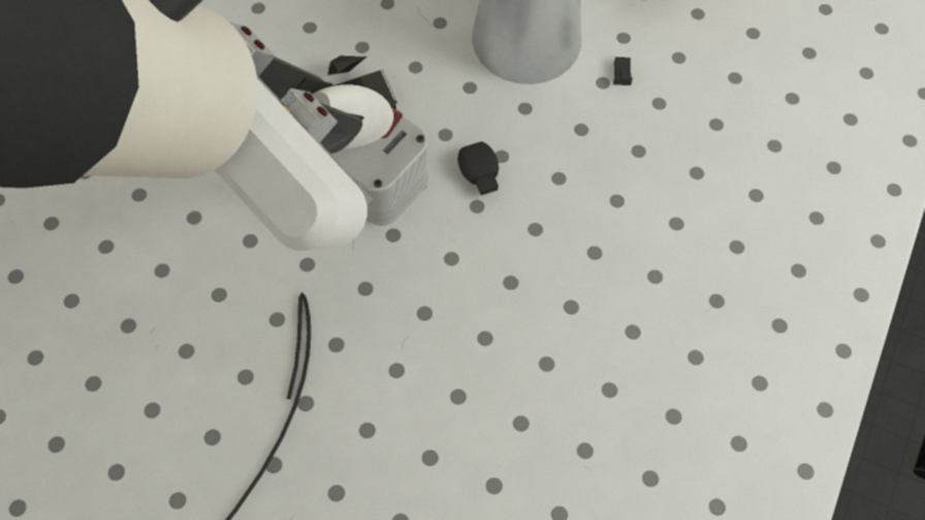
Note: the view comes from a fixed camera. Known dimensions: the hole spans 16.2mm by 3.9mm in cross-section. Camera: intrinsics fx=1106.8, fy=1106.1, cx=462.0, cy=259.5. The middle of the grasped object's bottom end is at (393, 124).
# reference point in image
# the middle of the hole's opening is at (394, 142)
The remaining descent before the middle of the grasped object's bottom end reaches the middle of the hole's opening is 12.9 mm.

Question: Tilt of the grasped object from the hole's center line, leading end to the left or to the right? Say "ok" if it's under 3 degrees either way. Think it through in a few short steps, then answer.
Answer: Leading end at (393, 124)
30 mm back along its center line: (370, 120)
If it were straight, that would be at (391, 92)
The difference has a component of 22.6 px to the left
At about 2.04 px/mm, that's 22.6 / 2.04 = 11.1 mm
Its top leans asin(11.1 / 30) = 22° that way, so its leading end points to the right
So: right
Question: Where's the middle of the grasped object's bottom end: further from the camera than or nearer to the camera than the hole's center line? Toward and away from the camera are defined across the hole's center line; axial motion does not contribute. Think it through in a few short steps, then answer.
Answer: Leading end at (393, 124), hole at (394, 142)
Gap along the axis ≈ 12.9 mm
Pushed straight in, it lands at (395, 137)
Its miss has a component of 4.6 px further from the camera
Scale that way ≈ 1.64 px/mm
Offset = 4.6 / 1.64 = 2.8 mm
So: further
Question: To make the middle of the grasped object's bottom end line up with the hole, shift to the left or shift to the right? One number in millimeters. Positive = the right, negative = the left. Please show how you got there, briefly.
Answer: Leading end at (393, 124), hole at (394, 142)
Gap along the axis ≈ 12.9 mm
Pushed straight in, it lands at (395, 137)
Its miss has a component of 0.9 px to the right
Scale that way ≈ 1.9 px/mm
Offset = 0.9 / 1.9 = 0.5 mm
So: -0.5
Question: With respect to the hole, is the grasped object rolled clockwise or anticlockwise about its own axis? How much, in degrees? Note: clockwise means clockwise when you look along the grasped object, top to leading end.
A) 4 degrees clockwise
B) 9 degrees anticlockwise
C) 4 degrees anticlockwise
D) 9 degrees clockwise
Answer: A
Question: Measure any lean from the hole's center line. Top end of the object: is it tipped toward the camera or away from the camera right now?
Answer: toward
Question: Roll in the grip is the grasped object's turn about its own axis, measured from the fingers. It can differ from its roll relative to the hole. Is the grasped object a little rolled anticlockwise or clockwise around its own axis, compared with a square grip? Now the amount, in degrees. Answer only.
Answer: anticlockwise, 7 degrees
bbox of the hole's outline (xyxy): [381, 129, 407, 154]
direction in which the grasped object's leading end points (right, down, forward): [0.32, -0.05, 0.95]
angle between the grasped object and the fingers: 0 degrees
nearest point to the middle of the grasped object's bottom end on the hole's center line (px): (393, 129)
